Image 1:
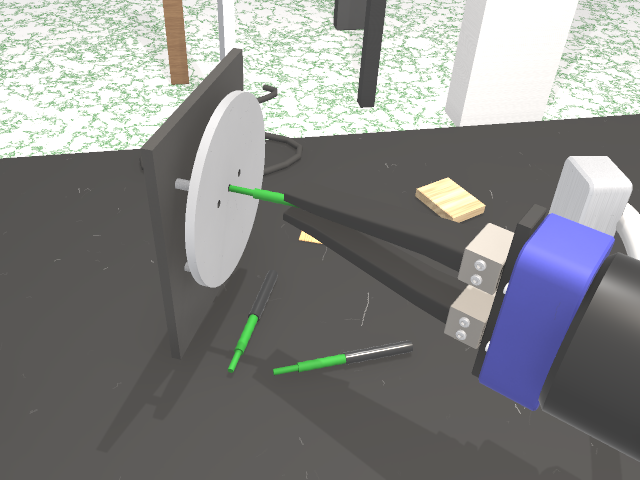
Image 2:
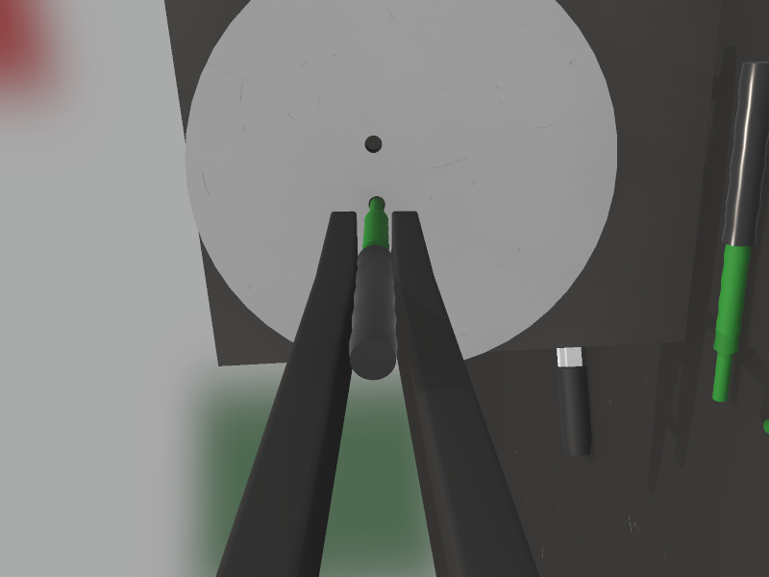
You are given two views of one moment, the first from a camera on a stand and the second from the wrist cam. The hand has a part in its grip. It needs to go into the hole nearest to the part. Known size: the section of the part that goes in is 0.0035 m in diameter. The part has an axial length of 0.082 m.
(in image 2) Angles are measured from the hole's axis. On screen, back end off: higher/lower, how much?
Lower, 2.1°
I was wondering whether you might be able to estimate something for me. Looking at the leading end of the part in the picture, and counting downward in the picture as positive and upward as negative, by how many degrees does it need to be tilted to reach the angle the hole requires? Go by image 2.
+2.1°
